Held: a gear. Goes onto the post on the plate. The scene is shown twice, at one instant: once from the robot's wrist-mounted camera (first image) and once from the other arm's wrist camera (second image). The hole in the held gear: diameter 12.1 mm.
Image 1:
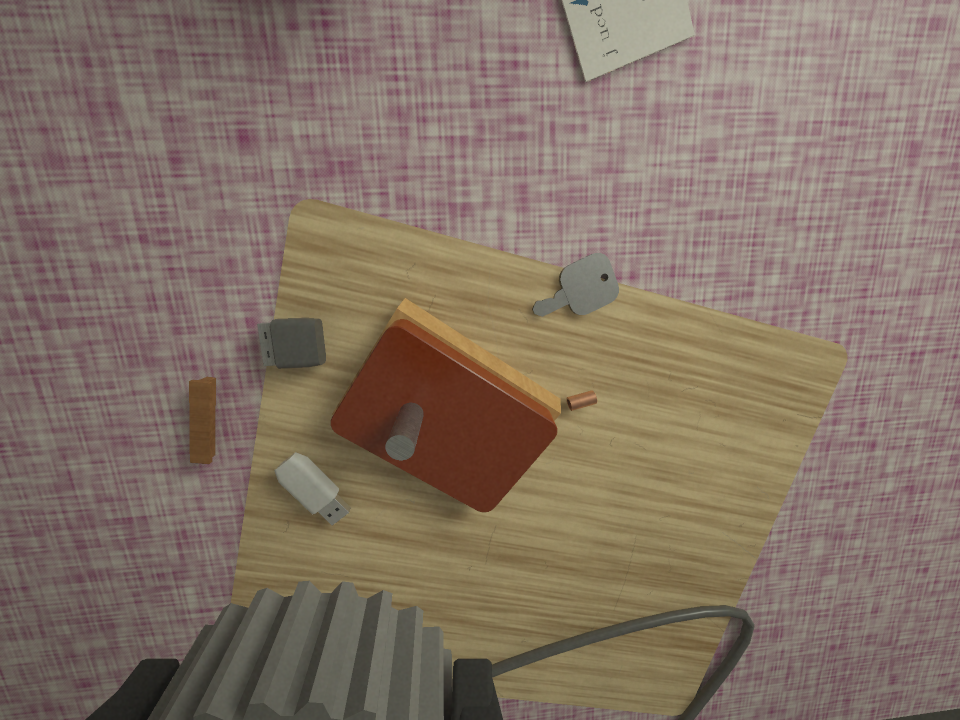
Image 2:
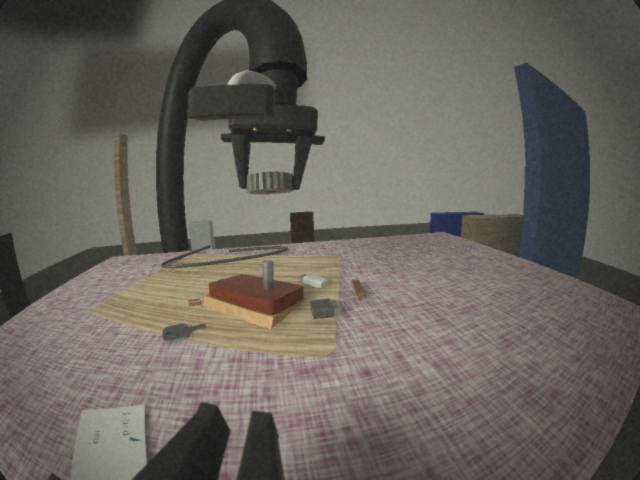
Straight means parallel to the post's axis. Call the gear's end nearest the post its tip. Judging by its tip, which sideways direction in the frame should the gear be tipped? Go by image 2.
Left
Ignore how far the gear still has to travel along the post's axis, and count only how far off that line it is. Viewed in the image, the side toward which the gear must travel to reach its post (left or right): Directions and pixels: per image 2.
Left
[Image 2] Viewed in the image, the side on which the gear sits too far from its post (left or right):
Right
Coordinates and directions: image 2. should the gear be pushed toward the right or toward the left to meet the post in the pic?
toward the left
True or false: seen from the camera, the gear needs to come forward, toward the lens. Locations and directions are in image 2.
True
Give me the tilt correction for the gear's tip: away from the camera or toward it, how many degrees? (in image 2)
Away from the camera, 1.6°
